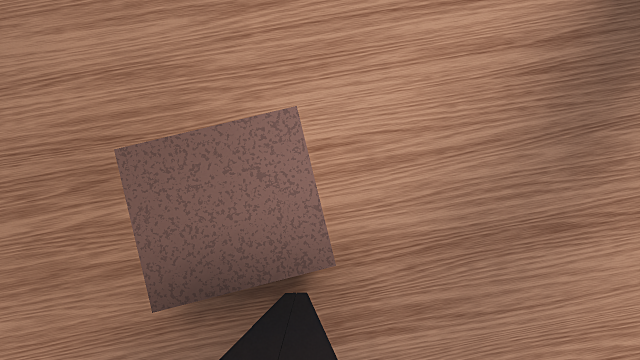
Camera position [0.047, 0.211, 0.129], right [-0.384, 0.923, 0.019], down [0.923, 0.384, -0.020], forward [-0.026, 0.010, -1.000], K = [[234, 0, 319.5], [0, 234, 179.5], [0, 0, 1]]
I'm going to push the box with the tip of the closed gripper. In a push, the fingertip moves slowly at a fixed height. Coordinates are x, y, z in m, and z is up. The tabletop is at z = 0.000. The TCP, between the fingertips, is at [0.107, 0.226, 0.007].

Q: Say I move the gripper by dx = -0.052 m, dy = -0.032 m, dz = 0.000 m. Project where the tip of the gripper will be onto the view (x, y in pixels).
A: [277, 185]

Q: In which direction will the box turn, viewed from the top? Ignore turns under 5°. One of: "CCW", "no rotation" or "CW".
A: CCW
